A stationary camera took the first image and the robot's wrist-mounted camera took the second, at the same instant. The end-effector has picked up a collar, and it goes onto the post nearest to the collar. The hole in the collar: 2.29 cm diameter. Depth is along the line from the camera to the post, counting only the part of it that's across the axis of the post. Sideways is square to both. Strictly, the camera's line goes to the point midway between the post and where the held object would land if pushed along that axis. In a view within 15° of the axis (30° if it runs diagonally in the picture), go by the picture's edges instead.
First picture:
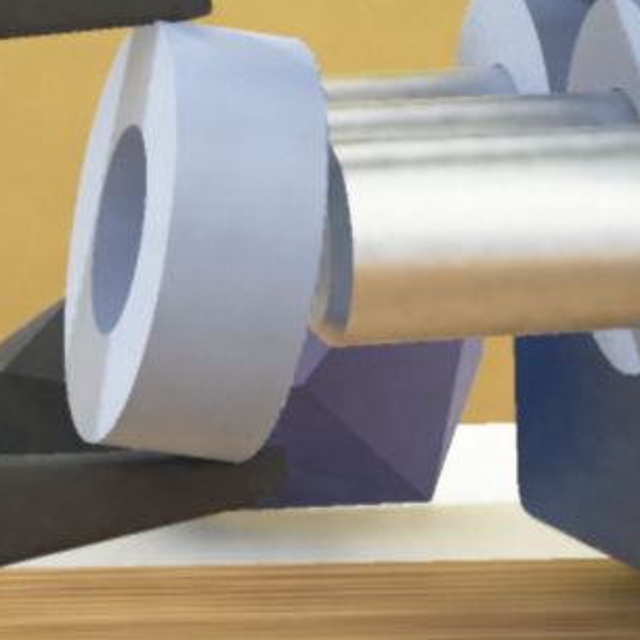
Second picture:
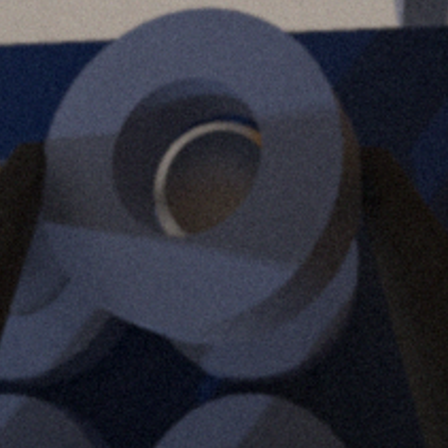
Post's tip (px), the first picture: (308, 243)
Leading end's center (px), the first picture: (266, 250)
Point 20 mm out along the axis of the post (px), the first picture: (127, 253)
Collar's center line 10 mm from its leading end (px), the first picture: (177, 238)
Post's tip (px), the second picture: (219, 184)
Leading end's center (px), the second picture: (219, 184)
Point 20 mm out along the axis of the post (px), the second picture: (202, 145)
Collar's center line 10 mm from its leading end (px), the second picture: (199, 166)
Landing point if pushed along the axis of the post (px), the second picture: (223, 192)
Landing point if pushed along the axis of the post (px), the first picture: (306, 248)
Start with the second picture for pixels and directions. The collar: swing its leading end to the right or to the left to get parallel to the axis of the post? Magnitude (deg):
10 deg left
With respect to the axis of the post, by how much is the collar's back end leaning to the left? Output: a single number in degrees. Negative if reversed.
10
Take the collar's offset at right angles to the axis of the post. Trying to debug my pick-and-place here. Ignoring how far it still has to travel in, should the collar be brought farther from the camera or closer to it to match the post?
Farther
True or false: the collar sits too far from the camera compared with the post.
False
